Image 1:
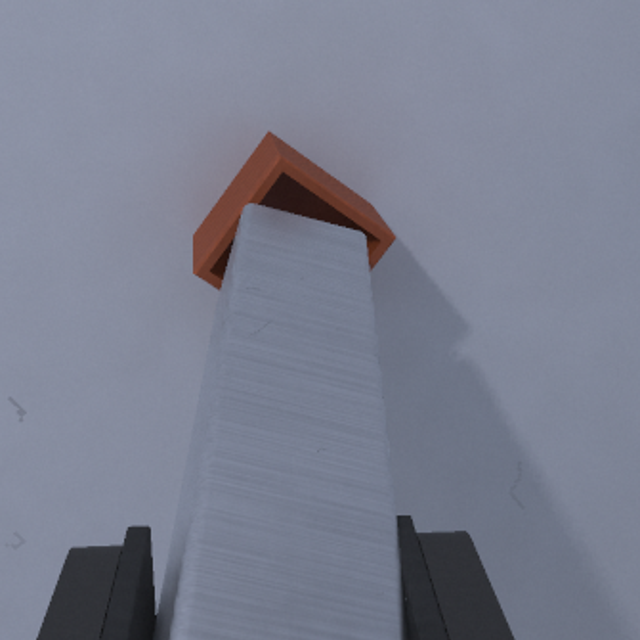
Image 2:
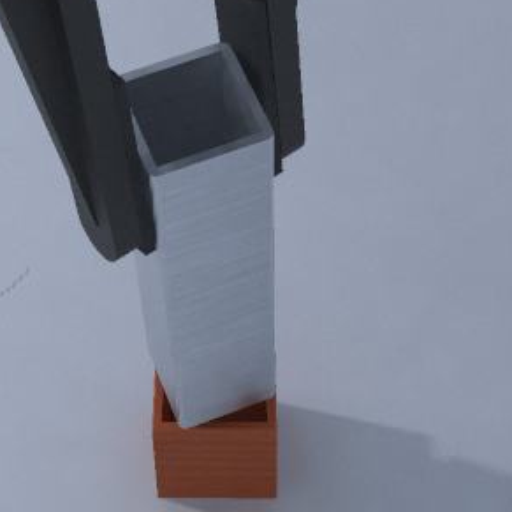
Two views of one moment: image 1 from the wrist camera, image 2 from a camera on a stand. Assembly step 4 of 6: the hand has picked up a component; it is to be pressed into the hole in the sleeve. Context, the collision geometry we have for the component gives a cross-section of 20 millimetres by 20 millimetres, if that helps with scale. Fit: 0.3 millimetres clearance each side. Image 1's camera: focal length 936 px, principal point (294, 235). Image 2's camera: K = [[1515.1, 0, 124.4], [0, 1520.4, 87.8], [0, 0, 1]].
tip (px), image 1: (290, 272)
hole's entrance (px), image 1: (295, 256)
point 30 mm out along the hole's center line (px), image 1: (320, 323)
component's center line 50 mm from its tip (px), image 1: (278, 482)
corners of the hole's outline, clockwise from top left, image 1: (282, 171), (381, 241), (308, 336), (209, 271)
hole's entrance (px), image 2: (214, 379)
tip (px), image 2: (210, 369)
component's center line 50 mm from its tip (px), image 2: (199, 234)
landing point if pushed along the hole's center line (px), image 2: (211, 386)
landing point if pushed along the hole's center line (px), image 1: (286, 262)

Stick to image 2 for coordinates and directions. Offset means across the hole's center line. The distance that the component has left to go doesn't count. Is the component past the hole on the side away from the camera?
No

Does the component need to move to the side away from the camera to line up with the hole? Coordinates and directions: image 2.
Yes

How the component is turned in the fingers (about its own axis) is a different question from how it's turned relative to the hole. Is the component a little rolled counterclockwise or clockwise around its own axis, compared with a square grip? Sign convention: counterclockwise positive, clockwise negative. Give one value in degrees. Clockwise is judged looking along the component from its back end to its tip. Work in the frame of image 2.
-16

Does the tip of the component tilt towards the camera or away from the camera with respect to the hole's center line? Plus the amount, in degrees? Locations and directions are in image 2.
away, 12°

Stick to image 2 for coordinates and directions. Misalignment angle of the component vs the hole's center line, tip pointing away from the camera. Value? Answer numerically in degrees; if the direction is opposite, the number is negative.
12

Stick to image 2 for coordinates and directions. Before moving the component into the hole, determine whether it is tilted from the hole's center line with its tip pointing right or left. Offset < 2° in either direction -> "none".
none

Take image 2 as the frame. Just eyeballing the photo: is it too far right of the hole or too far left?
It's too far left.

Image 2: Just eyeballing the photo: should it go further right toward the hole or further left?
It should go further right.

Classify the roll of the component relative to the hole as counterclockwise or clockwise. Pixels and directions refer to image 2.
counterclockwise

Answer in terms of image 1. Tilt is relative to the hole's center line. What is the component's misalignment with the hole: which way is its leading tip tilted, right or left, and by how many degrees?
Right, 10 degrees

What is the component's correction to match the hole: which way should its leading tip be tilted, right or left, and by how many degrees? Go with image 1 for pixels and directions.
Left, 10 degrees
